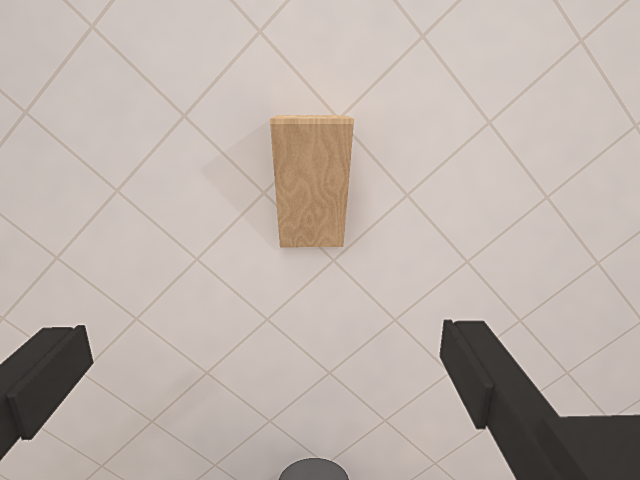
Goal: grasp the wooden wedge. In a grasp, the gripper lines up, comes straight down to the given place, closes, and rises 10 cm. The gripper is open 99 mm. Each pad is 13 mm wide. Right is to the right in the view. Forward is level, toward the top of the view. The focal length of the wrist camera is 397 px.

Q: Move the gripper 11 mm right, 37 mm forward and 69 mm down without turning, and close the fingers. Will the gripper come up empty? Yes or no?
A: No

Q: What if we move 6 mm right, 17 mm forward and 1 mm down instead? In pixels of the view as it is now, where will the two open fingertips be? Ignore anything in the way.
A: (101, 285) and (465, 280)

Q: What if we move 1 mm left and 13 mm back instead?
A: (95, 380) and (433, 374)
